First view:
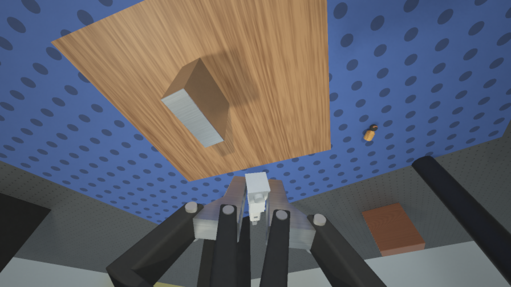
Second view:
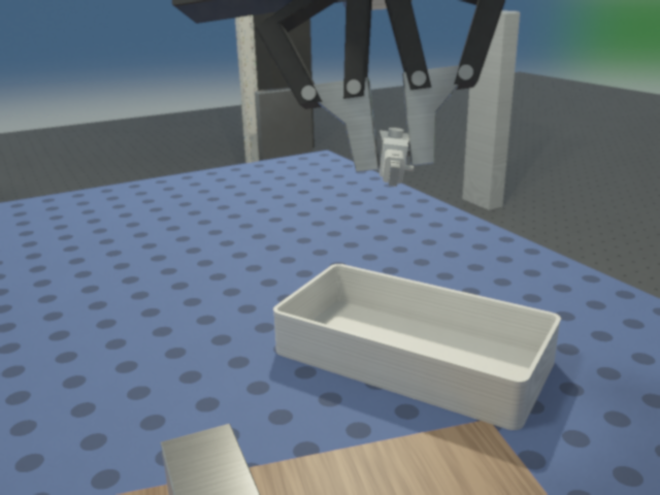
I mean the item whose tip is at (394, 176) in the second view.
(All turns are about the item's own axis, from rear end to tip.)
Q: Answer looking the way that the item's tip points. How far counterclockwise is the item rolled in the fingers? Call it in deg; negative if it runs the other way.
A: 13.8
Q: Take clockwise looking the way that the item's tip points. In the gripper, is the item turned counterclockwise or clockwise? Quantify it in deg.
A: counterclockwise, 13.8 deg
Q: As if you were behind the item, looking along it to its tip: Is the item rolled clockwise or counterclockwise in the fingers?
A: counterclockwise
